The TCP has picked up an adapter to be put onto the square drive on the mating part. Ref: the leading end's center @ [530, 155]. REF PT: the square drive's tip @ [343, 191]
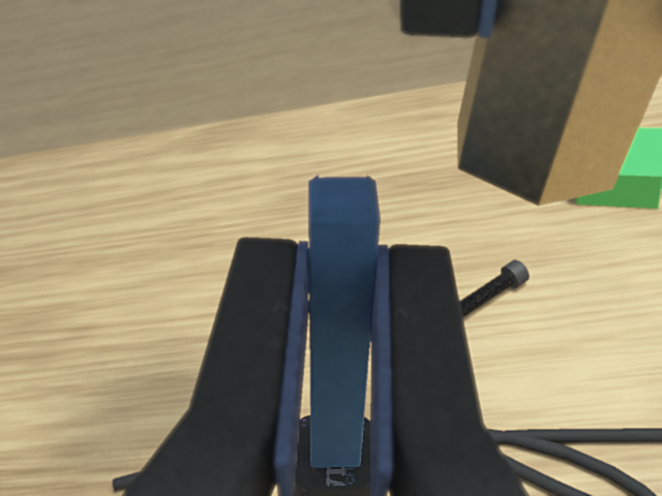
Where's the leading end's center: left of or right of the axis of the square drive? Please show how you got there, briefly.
Leading end at [530, 155], square drive at [343, 191]
Gap along the axis ≈ 1.9 mm
Pushed straight on, it lands at [527, 167]
Its miss has a component of 178.2 px right
Scale that way ≈ 7.35 px/mm
Offset = 178.2 / 7.35 = 24.2 mm
=> right
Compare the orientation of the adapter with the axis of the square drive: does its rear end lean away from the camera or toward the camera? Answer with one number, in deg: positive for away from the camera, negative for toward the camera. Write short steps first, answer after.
Leading end at [530, 155]
20 mm back along its center line: [573, 17]
If it were straight, that would be at [565, 17]
The difference has a component of 0.9 px away from the camera
At about 3.45 px/mm, that's 0.9 / 3.45 = 0.3 mm
Its rear end leans asin(0.3 / 20) = 1° that way, so its leading end points toward the camera
=> +1
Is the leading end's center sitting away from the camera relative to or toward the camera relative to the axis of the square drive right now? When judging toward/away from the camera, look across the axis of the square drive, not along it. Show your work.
Leading end at [530, 155], square drive at [343, 191]
Gap along the axis ≈ 1.9 mm
Pushed straight on, it lands at [527, 167]
Its miss has a component of 48.3 px away from the camera
Scale that way ≈ 4.29 px/mm
Offset = 48.3 / 4.29 = 11.3 mm
=> away
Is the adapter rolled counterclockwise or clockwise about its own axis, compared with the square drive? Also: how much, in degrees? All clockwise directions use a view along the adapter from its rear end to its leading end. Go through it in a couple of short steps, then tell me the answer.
Across its leading end, its midline runs from [456, 146] to [604, 165]
Matched to the square drive, that would run from [457, 153] to [601, 158]
So it's rolled about 9° clockwise
=> clockwise, 9°
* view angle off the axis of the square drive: 52°
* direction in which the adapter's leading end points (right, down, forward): [-0.06, 0.75, 0.66]
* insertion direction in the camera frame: [-0.01, 0.75, 0.66]
